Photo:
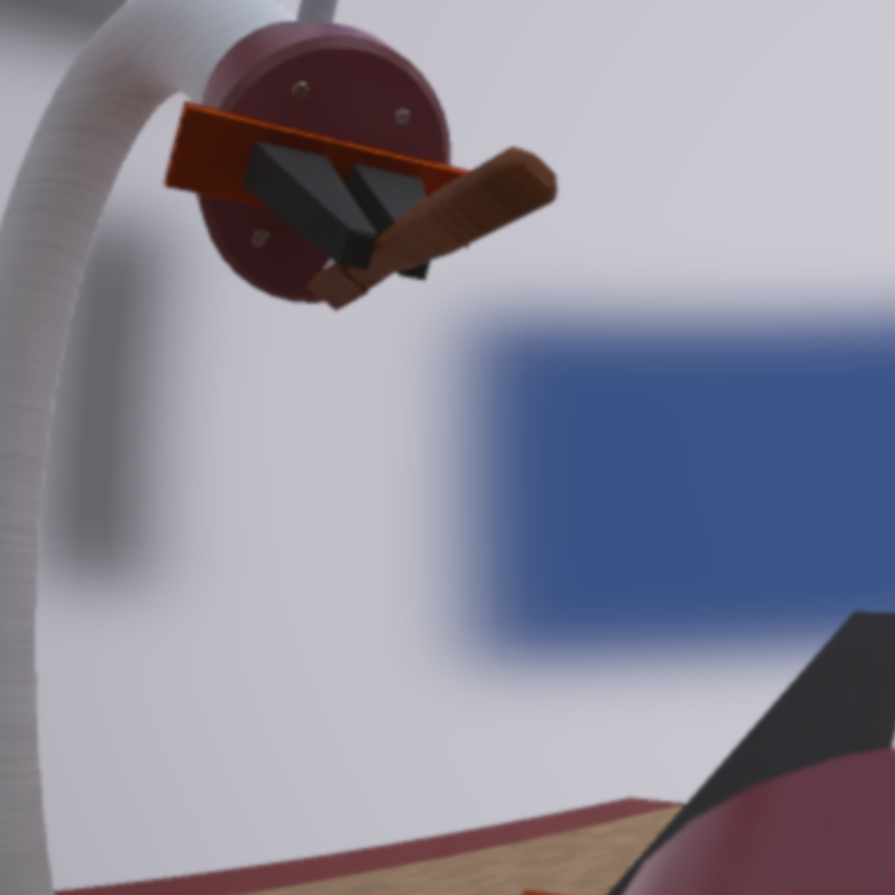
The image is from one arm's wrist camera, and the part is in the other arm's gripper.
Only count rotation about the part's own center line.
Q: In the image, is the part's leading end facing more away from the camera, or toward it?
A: toward

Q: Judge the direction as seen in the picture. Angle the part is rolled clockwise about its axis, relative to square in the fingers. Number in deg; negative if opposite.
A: +29

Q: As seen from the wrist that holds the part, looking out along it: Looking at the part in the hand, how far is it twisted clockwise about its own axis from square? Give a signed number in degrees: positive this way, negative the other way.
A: -29

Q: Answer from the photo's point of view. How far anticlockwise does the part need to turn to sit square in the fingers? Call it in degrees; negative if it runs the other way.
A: +29
